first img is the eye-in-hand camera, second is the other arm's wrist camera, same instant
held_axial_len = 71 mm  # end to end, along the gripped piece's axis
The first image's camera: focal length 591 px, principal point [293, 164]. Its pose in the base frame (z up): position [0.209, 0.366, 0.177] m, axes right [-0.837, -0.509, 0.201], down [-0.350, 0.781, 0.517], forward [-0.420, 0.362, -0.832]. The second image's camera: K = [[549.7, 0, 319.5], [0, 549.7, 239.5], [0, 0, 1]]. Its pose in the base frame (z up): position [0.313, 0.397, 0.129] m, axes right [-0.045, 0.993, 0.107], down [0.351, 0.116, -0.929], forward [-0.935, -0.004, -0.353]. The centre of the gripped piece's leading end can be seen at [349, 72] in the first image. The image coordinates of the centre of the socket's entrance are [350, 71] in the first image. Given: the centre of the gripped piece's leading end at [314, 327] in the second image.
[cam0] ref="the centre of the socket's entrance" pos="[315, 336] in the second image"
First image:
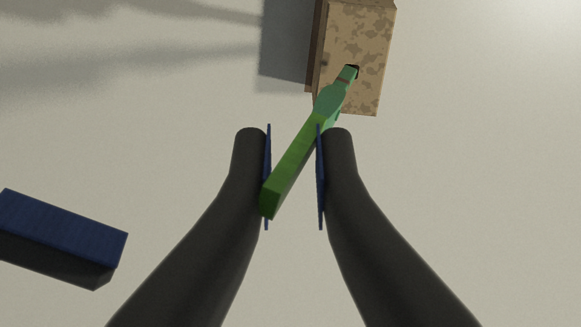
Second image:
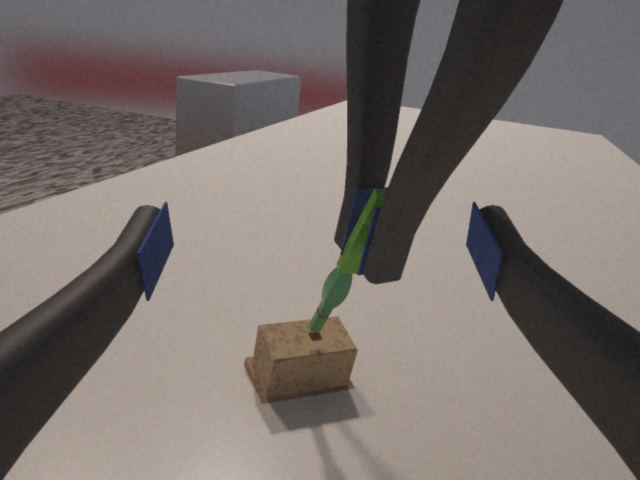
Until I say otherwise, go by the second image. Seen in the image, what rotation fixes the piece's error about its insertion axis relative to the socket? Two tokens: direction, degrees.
anticlockwise 10.3
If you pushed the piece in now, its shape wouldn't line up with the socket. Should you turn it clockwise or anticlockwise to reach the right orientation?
Turn it anticlockwise.
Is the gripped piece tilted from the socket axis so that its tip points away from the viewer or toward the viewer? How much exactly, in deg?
away, 14.6 degrees
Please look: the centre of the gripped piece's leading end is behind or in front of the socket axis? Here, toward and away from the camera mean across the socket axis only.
in front
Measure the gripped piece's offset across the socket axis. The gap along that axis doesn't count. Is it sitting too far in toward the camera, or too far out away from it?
Too far in toward the camera
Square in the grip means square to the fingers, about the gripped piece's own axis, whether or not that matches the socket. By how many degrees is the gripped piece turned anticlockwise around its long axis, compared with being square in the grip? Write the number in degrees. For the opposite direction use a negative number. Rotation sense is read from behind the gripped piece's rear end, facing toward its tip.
-16.5
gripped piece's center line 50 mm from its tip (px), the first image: [299, 152]
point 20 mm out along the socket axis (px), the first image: [357, 99]
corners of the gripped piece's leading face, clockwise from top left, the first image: [345, 64], [358, 69], [353, 81], [340, 76]
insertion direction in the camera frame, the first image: [0.00, -0.51, 0.86]
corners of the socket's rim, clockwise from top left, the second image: [307, 332], [318, 331], [323, 339], [311, 341]
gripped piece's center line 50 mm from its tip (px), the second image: [361, 241]
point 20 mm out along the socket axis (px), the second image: [325, 294]
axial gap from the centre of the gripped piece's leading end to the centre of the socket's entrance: 5.8 mm
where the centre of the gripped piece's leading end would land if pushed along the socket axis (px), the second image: [312, 339]
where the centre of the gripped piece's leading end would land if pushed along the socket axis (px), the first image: [347, 65]
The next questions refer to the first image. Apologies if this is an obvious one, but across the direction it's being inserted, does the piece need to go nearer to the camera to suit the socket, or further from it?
further
